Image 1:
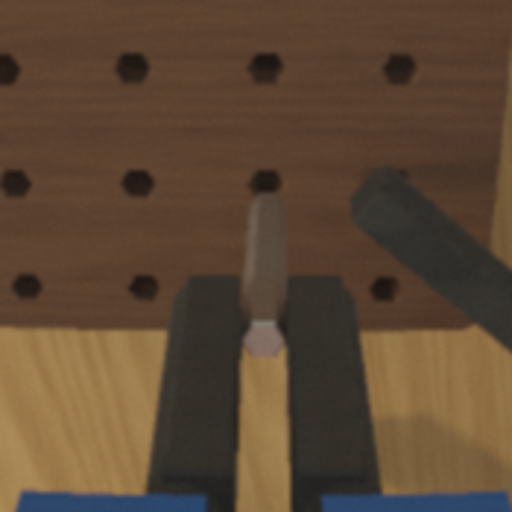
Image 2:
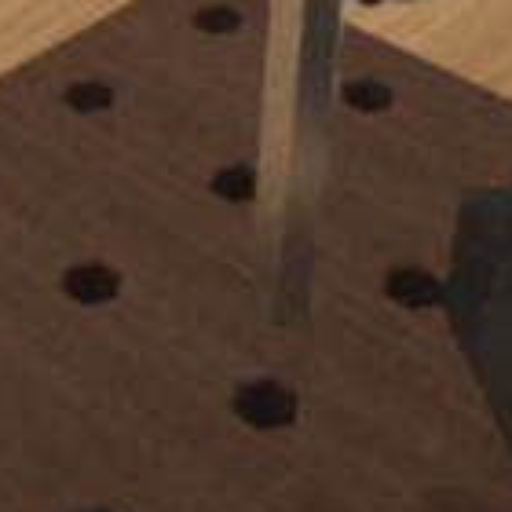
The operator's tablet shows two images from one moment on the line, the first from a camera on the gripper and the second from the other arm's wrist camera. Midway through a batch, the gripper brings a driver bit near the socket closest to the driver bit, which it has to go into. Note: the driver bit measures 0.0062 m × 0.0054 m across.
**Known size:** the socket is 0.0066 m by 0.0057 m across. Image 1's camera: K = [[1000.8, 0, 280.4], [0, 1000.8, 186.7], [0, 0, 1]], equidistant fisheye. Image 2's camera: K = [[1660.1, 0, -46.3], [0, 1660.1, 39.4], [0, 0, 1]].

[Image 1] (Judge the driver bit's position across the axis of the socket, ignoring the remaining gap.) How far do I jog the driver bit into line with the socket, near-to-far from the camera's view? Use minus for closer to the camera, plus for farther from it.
+1.0 mm
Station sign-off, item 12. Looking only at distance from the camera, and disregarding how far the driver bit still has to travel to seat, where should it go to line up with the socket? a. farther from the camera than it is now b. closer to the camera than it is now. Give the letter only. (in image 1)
a
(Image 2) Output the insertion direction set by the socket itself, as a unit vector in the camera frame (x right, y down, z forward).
[0.08, 0.82, 0.56]
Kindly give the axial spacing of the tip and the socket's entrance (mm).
10.9 mm
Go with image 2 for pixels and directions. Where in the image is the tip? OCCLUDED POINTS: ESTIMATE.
(280, 311)
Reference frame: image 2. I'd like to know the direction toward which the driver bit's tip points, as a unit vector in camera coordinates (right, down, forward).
[0.03, 0.86, 0.51]
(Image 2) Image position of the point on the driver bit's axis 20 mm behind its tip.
(297, 123)
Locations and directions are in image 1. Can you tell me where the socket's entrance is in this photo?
(266, 185)
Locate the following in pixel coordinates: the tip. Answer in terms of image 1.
(268, 207)
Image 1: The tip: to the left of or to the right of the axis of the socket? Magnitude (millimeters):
Right, 0.3 mm
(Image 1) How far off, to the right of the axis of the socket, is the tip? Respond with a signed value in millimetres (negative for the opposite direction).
0.3
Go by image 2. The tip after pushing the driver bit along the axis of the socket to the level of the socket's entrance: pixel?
(276, 398)
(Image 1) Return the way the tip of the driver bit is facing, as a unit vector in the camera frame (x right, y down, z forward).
[0.00, -0.36, 0.93]
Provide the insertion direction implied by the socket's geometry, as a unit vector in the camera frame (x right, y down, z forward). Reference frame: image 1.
[-0.01, -0.43, 0.90]
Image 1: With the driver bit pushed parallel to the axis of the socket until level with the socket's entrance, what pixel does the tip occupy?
(268, 179)
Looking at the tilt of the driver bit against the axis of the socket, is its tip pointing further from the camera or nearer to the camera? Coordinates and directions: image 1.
Further
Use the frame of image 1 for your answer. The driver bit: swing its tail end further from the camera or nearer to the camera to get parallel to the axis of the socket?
Further
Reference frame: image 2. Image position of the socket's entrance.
(266, 402)
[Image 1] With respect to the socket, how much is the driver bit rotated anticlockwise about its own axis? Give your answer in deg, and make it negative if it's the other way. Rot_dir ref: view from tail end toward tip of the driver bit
0.0
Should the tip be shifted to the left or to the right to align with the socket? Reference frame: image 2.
Left
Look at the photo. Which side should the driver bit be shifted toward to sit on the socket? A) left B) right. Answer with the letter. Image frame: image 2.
A
